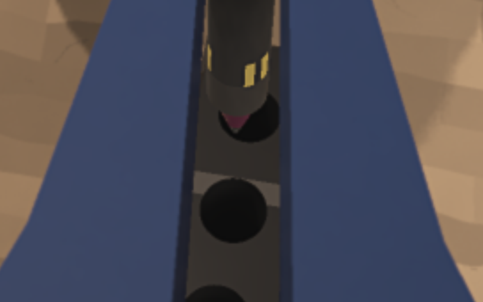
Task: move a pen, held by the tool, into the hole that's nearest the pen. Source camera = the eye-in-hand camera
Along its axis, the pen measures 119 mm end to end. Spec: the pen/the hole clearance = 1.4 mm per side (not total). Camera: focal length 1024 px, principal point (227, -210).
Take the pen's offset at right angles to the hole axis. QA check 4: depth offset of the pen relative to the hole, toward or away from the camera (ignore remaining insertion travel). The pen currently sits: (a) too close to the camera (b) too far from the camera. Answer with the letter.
a
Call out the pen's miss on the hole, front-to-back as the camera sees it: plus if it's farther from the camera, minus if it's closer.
-2.4 mm
